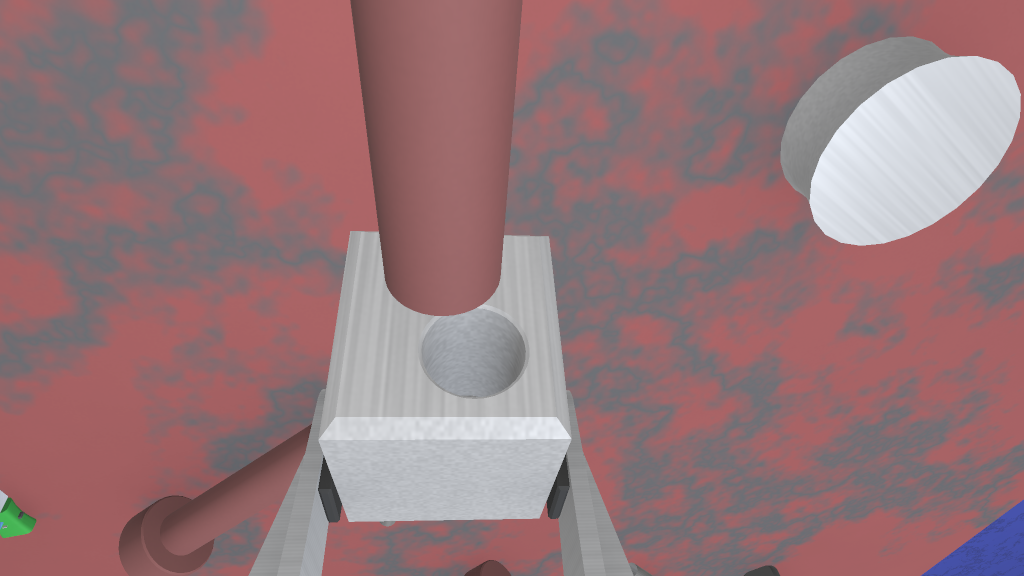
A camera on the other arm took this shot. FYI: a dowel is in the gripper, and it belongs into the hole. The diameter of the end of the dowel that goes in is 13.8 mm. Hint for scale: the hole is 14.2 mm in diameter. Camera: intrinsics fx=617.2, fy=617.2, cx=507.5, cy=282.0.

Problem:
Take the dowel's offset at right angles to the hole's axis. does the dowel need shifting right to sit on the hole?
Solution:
yes

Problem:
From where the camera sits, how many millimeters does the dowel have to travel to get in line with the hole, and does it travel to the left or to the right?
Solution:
4 mm, to the right

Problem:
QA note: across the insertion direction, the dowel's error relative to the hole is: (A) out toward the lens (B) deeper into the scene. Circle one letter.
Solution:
B

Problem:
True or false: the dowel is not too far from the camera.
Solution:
False

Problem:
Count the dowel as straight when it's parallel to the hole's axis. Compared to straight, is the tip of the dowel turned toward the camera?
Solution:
Yes

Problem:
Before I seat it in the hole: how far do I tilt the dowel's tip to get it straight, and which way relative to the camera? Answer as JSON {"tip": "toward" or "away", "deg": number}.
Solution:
{"tip": "away", "deg": 4}

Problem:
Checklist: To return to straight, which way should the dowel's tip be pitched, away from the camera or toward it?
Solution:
The tip should be pitched 4° away from the camera.
